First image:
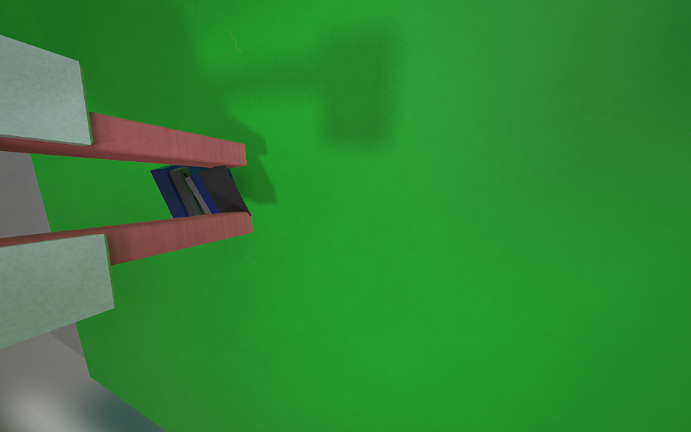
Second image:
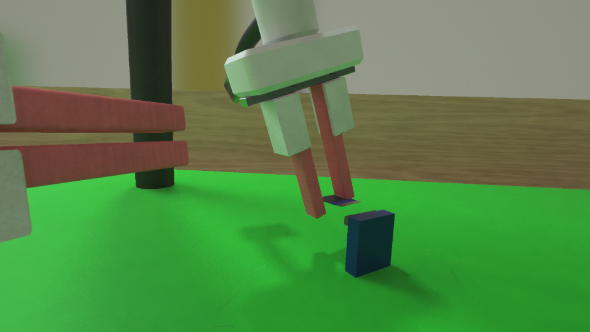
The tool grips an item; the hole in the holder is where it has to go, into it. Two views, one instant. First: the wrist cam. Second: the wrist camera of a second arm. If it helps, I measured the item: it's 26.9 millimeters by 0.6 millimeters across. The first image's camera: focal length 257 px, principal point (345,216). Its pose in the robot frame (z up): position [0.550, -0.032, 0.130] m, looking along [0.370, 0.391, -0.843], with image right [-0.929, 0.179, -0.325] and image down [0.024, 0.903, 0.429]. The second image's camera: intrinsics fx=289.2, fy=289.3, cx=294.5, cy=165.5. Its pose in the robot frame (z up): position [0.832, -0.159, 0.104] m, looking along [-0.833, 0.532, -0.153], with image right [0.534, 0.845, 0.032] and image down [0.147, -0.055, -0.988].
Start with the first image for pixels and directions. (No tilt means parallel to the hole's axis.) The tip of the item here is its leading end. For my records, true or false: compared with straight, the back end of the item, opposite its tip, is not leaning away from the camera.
True
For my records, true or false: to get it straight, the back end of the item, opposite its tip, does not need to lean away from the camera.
False
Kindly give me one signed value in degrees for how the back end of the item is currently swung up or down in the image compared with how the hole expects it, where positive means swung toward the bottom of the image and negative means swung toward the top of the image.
-9°
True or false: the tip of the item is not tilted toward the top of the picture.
True
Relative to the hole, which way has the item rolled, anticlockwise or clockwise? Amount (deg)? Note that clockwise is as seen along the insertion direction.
anticlockwise, 1 deg
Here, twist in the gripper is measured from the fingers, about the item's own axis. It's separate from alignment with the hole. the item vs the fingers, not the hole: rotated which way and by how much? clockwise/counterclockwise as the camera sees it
counterclockwise, 21°
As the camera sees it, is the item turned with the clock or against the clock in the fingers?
against
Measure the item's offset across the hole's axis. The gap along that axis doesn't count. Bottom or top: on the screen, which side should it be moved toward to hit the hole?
top
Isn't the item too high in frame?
No
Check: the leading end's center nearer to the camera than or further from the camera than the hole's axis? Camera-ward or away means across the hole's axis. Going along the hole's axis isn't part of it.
nearer
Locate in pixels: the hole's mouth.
(195,197)
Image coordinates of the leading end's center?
(199,202)
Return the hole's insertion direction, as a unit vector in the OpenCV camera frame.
[-0.93, 0.02, 0.37]
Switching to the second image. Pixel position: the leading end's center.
(351,204)
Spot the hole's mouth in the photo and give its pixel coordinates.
(359,216)
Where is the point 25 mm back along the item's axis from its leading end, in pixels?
(327,197)
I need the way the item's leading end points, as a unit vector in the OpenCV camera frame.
[0.67, 0.14, -0.73]
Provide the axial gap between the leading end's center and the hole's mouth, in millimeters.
10.9 mm
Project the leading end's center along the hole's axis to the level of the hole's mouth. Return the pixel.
(361,207)
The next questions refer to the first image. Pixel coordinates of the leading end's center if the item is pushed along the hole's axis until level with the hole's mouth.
(184,203)
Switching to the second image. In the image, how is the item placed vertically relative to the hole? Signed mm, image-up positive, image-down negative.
+6.9 mm
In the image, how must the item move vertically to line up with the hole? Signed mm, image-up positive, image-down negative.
-6.9 mm
